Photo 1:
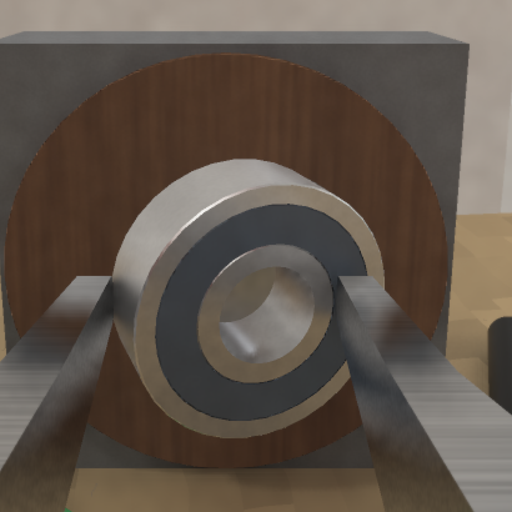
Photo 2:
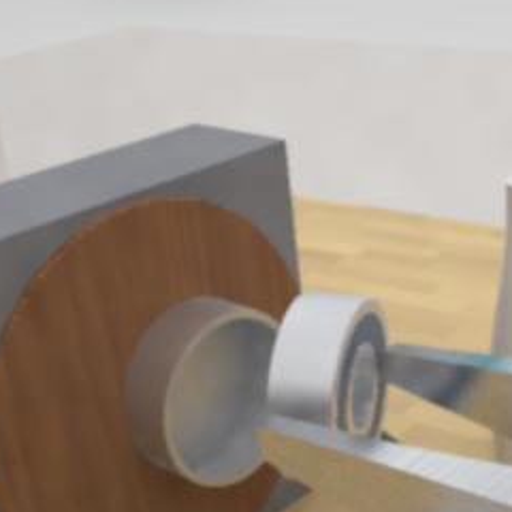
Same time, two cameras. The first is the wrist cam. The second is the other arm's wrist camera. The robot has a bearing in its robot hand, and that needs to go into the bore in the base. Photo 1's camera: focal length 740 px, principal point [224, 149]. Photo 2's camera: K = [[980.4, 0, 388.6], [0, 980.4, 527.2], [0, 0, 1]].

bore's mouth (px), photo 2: [235, 400]
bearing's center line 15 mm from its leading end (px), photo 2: [361, 393]
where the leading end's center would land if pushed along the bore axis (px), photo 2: [202, 350]

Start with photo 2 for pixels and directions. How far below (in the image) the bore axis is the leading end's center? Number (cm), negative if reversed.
-1.0

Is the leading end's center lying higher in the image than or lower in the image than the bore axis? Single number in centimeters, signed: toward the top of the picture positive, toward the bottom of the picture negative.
1.0

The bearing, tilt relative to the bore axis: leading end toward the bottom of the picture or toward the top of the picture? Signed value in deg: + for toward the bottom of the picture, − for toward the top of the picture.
12

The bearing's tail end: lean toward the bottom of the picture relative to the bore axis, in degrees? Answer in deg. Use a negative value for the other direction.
-12
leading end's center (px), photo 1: [232, 279]

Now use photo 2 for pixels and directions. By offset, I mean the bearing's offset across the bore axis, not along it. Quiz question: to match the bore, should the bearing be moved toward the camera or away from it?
Away from it

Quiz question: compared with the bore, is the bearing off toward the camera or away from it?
Toward it
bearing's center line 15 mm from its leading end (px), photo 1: [266, 314]

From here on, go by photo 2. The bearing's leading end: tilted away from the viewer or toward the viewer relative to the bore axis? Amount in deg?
toward, 18°

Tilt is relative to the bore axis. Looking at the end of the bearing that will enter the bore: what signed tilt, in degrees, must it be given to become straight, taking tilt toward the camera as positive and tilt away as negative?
-18°
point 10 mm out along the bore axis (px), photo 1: [268, 308]
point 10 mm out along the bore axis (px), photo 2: [260, 410]
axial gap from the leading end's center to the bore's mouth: 3.7 cm
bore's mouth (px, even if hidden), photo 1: [266, 290]
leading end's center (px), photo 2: [303, 386]
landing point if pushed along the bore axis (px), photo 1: [231, 215]

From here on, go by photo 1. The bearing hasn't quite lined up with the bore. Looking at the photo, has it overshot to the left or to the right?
It has overshot to the left.

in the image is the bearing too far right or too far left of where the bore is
too far left

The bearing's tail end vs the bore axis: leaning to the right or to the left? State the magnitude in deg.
right, 22°
